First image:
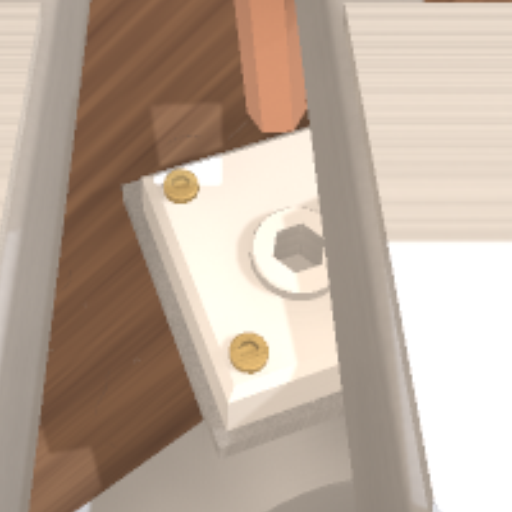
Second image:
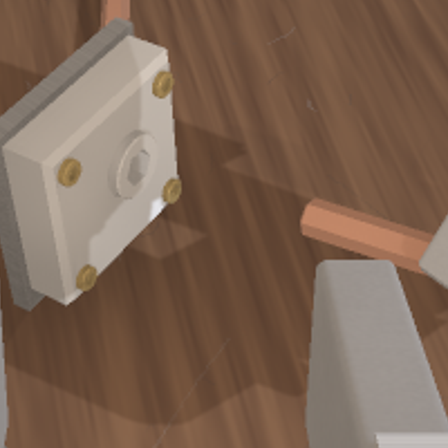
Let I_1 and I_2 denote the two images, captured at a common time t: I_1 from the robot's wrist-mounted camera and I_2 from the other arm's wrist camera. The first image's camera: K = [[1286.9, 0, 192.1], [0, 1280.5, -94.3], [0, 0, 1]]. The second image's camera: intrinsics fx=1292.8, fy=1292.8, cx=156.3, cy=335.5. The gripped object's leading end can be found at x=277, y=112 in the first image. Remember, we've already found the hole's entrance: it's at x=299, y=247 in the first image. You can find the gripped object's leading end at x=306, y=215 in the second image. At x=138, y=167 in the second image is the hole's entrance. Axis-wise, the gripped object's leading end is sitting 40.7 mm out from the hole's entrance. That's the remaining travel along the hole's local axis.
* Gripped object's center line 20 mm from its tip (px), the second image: x=393, y=243
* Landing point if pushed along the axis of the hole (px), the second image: x=153, y=154
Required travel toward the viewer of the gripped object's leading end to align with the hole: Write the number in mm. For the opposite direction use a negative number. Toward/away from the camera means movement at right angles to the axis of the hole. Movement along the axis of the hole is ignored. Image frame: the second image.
4.2
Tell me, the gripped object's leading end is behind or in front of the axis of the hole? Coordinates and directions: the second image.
Behind
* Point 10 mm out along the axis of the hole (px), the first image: x=302, y=215
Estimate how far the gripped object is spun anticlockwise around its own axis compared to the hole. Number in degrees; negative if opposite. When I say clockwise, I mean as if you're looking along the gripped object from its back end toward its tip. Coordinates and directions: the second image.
-20
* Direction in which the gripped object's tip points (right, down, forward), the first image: [0.10, 0.68, 0.73]
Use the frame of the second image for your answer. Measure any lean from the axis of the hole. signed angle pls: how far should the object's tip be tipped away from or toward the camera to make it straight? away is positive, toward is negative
+4°
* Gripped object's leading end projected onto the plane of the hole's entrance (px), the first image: x=265, y=257
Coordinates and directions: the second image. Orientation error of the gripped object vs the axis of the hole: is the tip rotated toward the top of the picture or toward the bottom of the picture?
Down
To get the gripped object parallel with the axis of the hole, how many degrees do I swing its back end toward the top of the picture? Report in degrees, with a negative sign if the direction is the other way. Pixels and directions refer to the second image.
-4
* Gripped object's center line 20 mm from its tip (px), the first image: x=269, y=26
